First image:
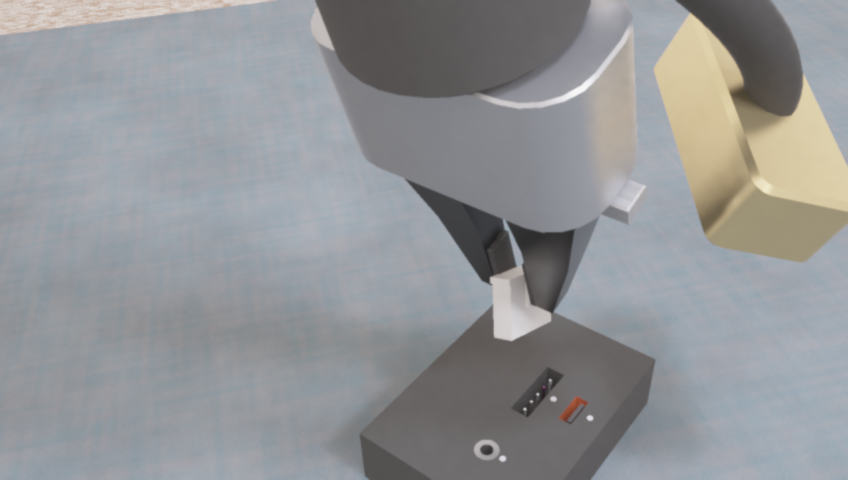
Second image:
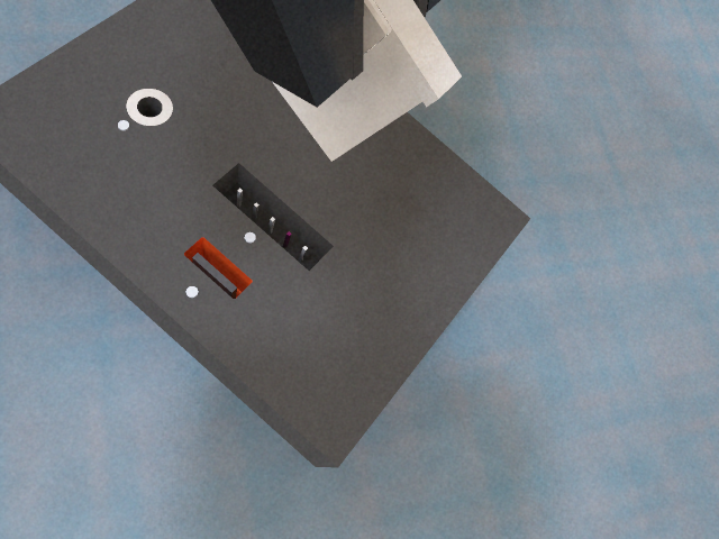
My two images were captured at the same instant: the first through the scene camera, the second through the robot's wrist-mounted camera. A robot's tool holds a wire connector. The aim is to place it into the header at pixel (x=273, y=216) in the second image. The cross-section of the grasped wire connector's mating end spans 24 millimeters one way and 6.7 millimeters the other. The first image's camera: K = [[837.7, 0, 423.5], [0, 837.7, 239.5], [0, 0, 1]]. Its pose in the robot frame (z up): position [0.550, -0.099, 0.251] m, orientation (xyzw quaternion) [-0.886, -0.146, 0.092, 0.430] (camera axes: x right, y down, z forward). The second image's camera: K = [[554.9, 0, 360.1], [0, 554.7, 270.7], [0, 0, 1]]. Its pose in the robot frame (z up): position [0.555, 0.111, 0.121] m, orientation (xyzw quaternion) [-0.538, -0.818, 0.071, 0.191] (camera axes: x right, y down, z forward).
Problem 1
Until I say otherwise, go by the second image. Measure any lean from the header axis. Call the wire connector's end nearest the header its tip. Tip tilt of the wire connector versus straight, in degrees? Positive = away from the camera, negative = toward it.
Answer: -4°
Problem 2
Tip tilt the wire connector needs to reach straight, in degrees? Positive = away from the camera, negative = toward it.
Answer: +4°
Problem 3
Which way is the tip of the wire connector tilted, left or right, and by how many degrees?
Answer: Left, 26 degrees
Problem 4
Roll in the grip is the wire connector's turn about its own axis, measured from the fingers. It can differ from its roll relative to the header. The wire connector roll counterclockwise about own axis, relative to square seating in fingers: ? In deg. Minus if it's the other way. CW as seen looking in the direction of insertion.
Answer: -3
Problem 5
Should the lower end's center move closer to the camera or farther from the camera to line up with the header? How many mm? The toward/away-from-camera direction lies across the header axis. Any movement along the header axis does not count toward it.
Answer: closer, 6 mm
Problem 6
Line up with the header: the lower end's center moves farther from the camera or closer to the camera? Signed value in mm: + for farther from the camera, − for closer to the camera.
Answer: -6
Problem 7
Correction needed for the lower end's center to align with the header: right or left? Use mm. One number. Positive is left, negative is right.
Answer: -2
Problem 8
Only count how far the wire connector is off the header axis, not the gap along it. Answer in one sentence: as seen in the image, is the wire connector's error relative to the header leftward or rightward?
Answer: Its error is leftward.
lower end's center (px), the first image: (523, 329)
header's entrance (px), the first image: (537, 391)
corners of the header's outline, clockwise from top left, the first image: (547, 366), (564, 375), (527, 417), (510, 408)
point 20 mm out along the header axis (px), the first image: (540, 351)
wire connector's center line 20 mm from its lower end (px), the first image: (521, 271)
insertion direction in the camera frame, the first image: [0.04, 0.79, 0.61]
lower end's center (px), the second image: (290, 82)
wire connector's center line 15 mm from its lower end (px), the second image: (359, 20)
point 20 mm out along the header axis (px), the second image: (285, 163)
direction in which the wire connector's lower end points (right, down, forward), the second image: [-0.64, 0.26, 0.72]
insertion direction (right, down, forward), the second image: [-0.24, 0.32, 0.92]
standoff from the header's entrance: 31 mm
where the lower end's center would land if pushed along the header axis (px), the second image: (271, 185)
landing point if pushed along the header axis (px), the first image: (520, 393)
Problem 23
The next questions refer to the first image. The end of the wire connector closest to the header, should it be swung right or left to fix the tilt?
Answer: It should be swung left.
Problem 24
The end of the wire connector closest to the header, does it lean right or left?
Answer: It leans right.
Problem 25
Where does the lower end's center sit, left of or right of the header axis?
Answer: left
